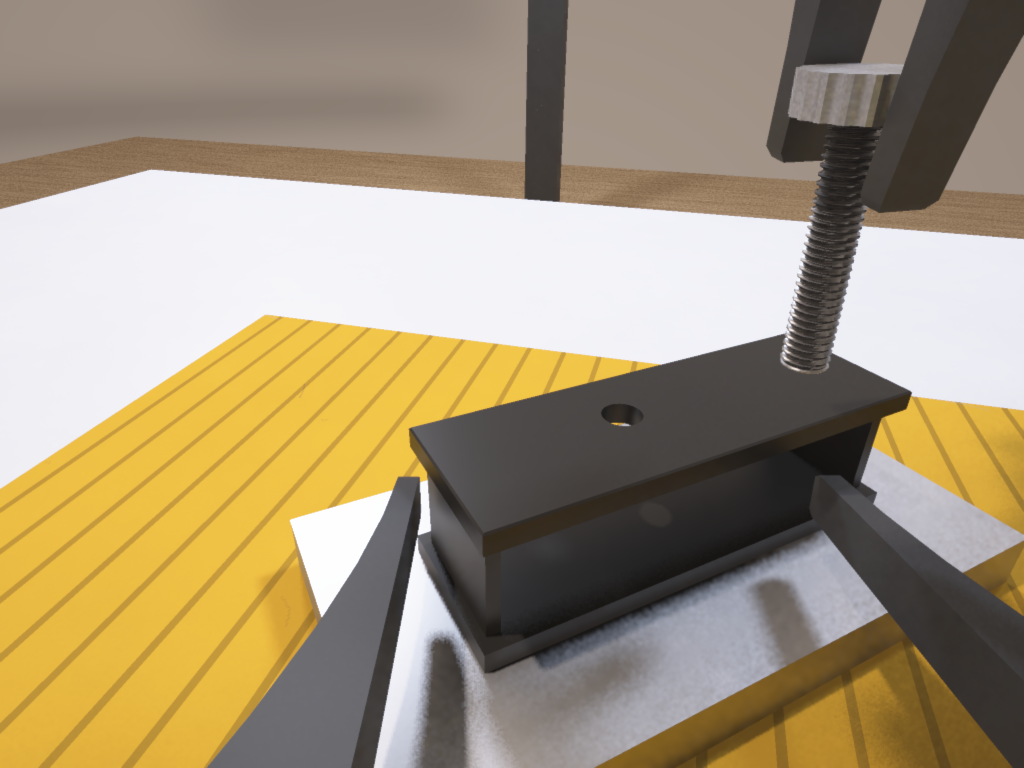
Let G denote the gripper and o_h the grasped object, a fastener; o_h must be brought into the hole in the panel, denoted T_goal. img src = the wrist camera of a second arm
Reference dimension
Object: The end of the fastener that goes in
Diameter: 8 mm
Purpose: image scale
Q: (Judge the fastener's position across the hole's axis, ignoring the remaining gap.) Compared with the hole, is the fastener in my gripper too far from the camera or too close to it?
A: It's too close to the camera.

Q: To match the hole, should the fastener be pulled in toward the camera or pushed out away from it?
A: Pushed out

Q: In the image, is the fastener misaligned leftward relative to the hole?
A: No

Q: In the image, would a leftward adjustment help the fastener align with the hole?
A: Yes
